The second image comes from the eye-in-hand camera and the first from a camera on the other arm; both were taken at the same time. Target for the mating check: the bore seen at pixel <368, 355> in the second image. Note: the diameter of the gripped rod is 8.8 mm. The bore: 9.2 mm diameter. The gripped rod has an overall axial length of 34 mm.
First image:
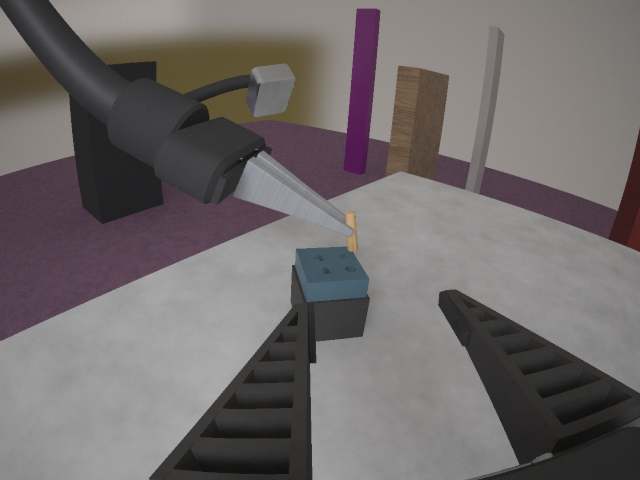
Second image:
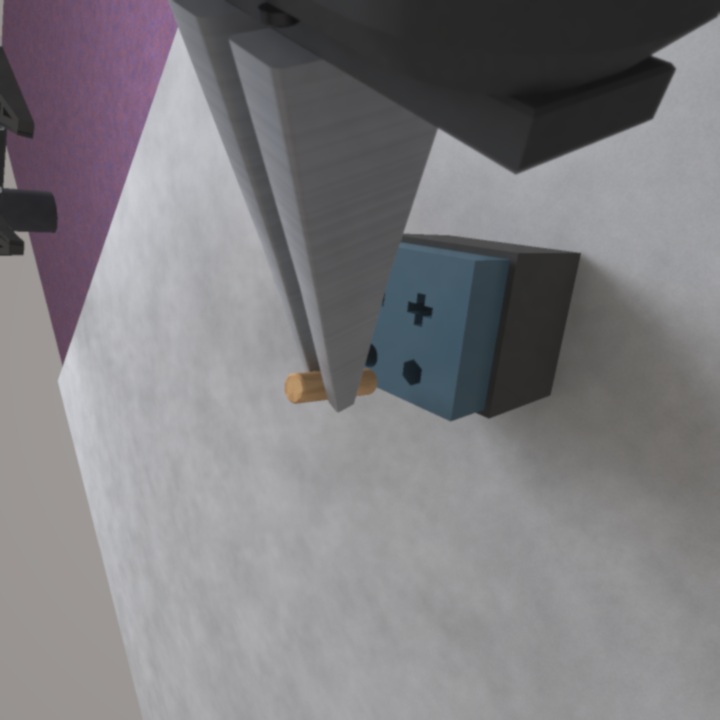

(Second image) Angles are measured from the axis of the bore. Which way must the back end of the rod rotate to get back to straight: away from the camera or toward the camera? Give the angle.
Away from the camera, 9.8°
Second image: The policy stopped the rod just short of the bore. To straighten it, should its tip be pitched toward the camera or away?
Its tip should be pitched toward the camera.
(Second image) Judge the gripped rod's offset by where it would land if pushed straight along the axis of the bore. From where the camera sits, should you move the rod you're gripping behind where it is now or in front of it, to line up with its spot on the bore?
Behind
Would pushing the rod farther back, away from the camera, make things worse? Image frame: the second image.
No
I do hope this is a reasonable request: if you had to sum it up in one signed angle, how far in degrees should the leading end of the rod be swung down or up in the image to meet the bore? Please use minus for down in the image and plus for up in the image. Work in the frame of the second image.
+5.2°
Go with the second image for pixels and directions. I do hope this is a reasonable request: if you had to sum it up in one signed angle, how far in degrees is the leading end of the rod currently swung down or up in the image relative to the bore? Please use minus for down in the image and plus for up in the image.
-5.2°
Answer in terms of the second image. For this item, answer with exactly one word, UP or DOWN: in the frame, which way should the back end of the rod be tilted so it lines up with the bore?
DOWN
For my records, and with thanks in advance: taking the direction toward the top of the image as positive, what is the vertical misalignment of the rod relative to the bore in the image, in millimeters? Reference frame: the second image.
-8.9 mm
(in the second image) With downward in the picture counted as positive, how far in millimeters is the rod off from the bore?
+8.9 mm
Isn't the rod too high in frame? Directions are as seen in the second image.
No
